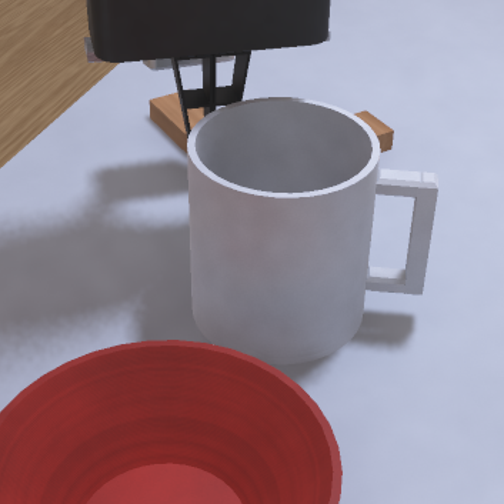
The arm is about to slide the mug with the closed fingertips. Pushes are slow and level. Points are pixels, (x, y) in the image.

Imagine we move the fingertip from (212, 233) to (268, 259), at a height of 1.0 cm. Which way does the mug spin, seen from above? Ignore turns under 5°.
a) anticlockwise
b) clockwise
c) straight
b
